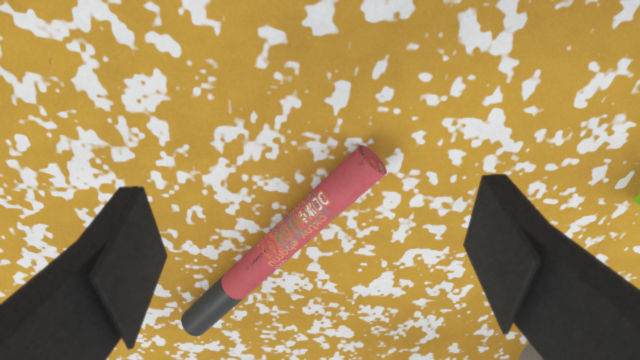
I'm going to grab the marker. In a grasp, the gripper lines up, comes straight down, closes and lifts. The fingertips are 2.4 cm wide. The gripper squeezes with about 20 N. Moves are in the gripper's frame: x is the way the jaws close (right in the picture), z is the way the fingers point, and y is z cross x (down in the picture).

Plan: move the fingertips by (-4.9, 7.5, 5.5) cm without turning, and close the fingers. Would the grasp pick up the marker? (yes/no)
no

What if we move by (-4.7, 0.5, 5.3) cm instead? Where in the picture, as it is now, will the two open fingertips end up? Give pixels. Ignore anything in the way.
(73, 140) and (292, 133)

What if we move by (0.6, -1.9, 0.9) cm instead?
(172, 140) and (499, 130)

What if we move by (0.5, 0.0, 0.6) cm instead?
(183, 206) and (482, 196)

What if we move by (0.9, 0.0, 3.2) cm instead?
(215, 153) and (465, 145)
